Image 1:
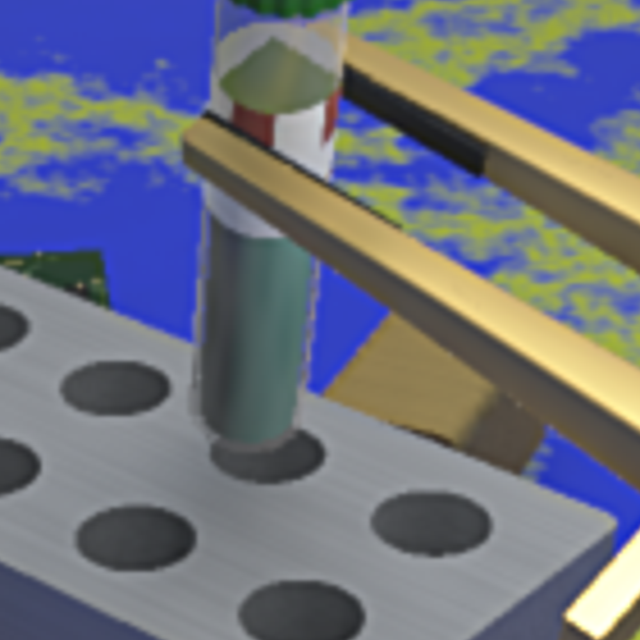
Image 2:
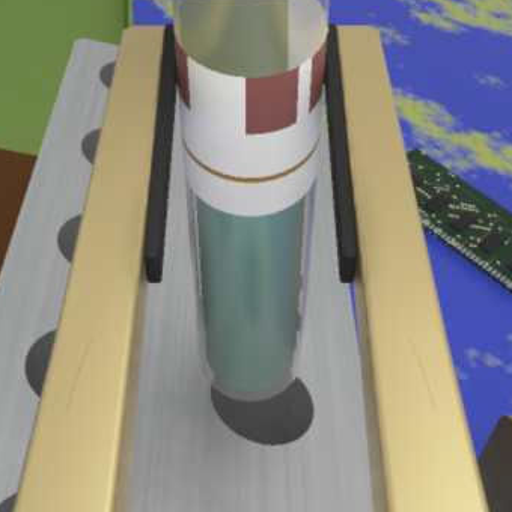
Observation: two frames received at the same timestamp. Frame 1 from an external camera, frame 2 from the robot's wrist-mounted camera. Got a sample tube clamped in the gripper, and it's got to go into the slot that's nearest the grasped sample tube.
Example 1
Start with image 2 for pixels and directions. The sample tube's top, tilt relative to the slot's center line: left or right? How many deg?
Left, 9 deg
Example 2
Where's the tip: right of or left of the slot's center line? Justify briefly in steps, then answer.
Tip at (250, 352), slot at (262, 399)
Gap along the axis ≈ 10.4 mm
Pushed straight in, it lands at (237, 391)
Its miss has a component of 26.3 px left
Scale that way ≈ 5.31 px/mm
Offset = 26.3 / 5.31 = 5.0 mm
Final answer: Left
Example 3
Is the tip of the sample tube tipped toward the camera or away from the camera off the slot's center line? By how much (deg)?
Away, 19 deg
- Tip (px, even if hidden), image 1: (246, 411)
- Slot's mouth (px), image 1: (267, 452)
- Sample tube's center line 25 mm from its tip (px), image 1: (254, 316)
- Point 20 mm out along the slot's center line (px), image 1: (268, 352)
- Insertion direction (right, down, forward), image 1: [0.02, 0.90, 0.44]
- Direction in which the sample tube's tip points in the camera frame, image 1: [-0.02, 0.68, 0.73]
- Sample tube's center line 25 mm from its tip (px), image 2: (250, 276)
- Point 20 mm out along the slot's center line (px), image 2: (290, 322)
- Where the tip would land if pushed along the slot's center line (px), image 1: (246, 463)
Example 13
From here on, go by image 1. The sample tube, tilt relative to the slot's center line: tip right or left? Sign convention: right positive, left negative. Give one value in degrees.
-3
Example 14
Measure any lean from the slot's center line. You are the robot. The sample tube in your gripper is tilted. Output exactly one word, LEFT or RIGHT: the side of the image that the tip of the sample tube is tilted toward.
LEFT
